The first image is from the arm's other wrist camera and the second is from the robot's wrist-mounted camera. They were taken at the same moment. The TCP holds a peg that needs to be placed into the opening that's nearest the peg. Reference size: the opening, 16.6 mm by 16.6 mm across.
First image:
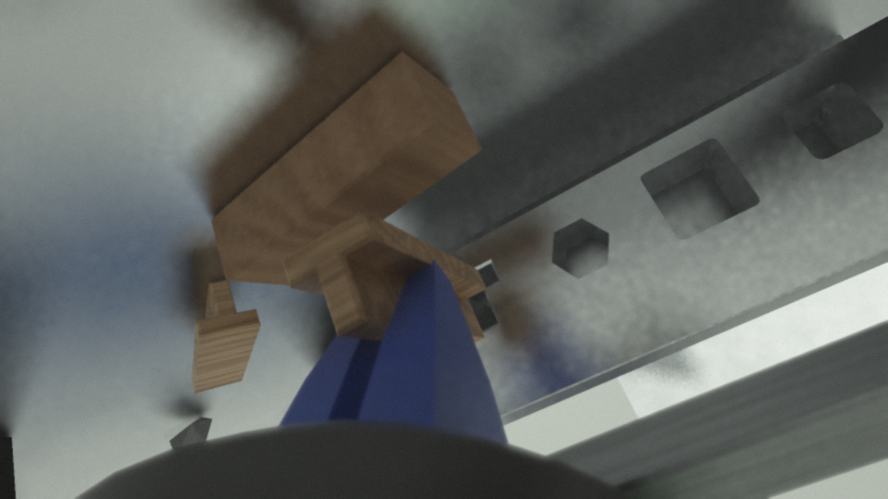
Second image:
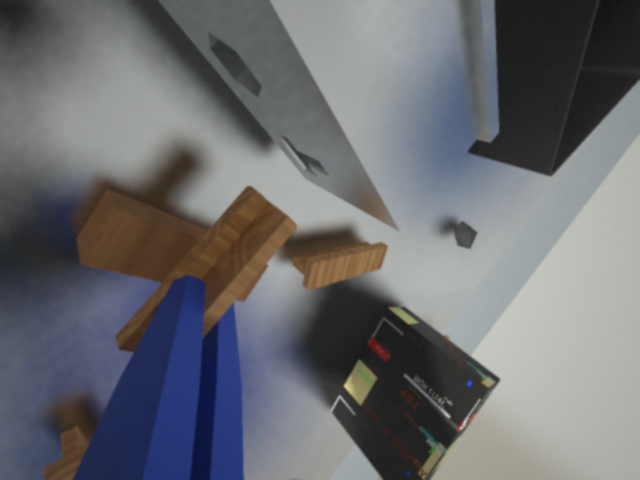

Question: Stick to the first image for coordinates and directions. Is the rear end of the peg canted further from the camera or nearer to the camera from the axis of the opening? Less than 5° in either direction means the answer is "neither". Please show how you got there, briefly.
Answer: If it were straight, the peg would be seen about 20° from end-on
It's seen about 20° from end-on
Its rear end leans 20 - 20 = 0°
Answer: neither

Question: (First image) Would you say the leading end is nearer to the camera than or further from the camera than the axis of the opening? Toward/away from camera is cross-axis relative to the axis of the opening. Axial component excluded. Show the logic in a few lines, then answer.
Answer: The first image: leading end at (463, 312), opening at (476, 300)
The second image: leading end at (278, 209), opening at (306, 160)
Let g be the gap along the axis, d the offset away from the first image's camera, and s the offset downward in the first image
s ≈ 4.1 mm
In the first image it looks 2.1 mm out along the axis: 0.33 g + 0.94 d - 0.04 s = 2.1
In the second image it looks 16.0 mm out along the axis: 0.97 g + 0.23 d - 0.04 s = 16.0
Solving: g = 17.6 mm, d = -3.8 mm
Answer: nearer
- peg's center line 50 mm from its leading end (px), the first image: (359, 286)
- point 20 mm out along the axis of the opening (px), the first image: (451, 292)
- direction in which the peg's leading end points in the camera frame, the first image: [0.39, 0.21, 0.90]
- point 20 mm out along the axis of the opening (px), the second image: (264, 208)
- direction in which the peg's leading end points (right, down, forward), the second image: [0.64, -0.76, 0.07]
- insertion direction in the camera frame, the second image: [0.64, -0.76, 0.07]
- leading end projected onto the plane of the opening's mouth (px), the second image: (317, 165)
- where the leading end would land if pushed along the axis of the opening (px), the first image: (484, 318)
